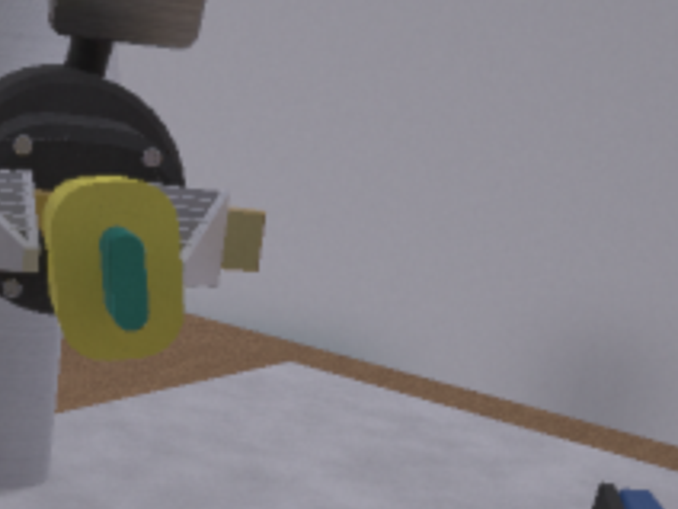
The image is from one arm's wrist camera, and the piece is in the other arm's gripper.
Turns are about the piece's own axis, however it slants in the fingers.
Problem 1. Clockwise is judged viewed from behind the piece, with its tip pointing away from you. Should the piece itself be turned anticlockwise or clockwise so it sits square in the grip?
anticlockwise

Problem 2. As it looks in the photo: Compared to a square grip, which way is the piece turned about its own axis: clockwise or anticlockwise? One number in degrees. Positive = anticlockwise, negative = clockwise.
10

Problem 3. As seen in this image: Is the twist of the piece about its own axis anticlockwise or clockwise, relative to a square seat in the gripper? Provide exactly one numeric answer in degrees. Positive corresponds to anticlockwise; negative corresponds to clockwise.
10

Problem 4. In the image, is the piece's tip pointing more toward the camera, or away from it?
toward

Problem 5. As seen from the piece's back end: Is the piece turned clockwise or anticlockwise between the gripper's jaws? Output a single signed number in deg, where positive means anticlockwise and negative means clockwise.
-10
